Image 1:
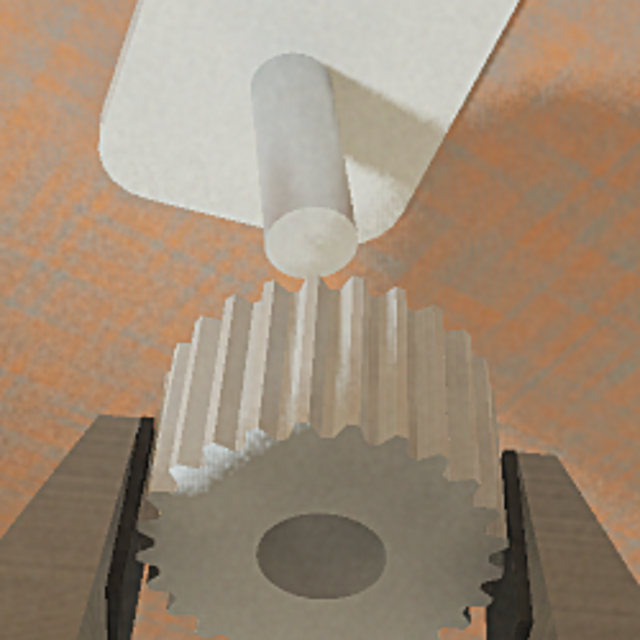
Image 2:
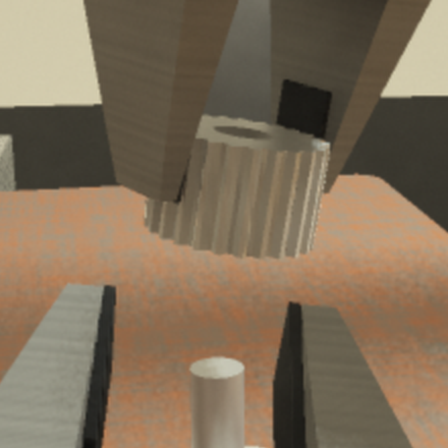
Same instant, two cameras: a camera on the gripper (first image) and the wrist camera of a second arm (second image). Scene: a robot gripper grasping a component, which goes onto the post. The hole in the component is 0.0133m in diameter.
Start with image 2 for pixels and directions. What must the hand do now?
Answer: Tilt the component's back end 9° to the left, pivoting on its leading end. Move the component 3 mm to the left and 2 mm further from the camera. Then slide it straight on.
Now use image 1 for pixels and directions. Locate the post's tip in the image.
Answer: [311, 243]
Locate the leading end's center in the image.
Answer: [329, 407]
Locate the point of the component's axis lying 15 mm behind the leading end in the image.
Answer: [324, 503]
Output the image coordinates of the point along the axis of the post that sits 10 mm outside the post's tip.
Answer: [318, 295]
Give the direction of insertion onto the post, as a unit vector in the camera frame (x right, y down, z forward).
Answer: [-0.11, -0.74, 0.66]
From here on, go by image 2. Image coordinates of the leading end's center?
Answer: [228, 233]
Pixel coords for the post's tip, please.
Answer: [216, 367]
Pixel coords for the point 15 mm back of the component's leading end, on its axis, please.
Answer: [238, 166]
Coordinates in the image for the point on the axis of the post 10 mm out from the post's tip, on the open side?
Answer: [216, 326]
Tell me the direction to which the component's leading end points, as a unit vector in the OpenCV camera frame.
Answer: [-0.15, 0.95, 0.28]
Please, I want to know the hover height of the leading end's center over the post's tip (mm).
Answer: 33
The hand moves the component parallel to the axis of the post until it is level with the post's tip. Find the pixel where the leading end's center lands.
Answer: [230, 370]
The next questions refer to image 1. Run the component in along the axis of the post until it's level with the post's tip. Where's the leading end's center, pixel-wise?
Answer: [306, 223]
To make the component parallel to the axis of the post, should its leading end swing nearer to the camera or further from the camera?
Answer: Nearer
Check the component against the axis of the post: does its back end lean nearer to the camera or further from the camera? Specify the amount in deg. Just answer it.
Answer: 6° nearer
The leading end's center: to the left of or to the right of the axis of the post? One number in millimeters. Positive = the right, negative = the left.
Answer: 0
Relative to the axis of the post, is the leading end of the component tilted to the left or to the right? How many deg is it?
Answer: 7° right
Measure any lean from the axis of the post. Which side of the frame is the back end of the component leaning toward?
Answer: Left
